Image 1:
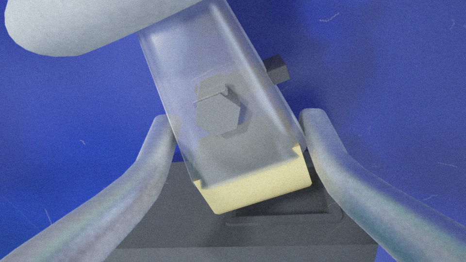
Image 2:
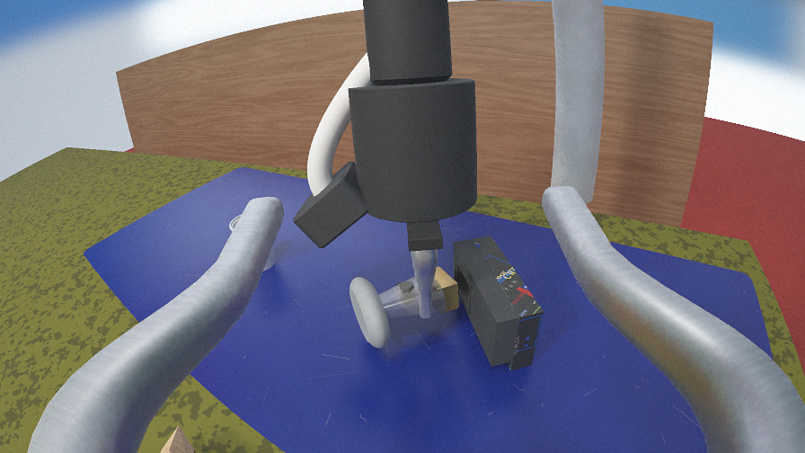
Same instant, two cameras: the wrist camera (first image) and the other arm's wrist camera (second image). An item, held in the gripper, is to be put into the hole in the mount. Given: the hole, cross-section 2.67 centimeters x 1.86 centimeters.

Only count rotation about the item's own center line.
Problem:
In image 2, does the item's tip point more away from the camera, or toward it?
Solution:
Away
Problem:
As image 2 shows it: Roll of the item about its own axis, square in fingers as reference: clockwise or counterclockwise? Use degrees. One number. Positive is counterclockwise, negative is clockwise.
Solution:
+3
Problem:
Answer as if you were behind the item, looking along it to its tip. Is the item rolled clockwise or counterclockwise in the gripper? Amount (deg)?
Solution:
Counterclockwise, 3°
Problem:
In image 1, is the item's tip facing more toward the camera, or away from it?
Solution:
Away
